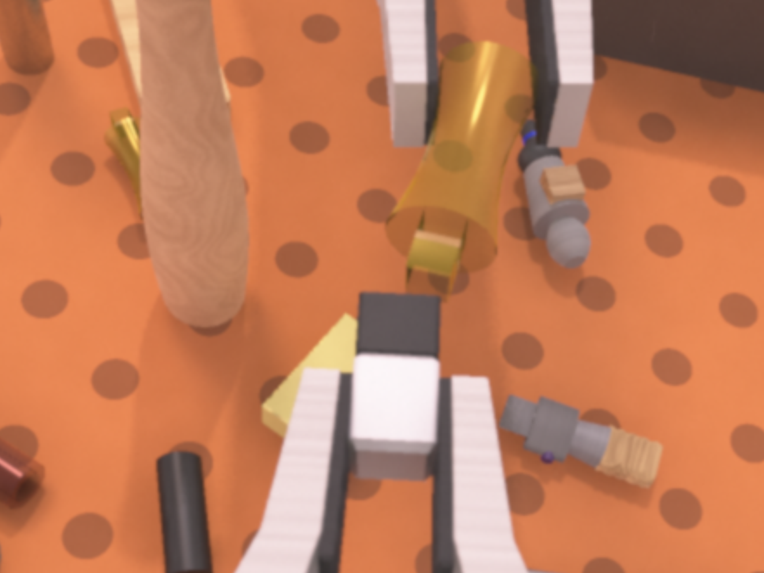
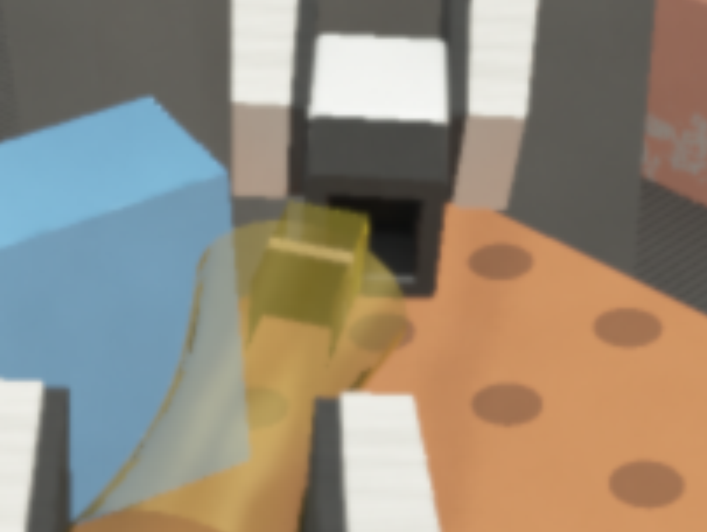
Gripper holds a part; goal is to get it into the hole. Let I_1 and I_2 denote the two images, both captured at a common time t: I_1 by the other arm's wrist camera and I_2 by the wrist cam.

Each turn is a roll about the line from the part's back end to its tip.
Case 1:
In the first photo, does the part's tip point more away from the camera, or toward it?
Toward
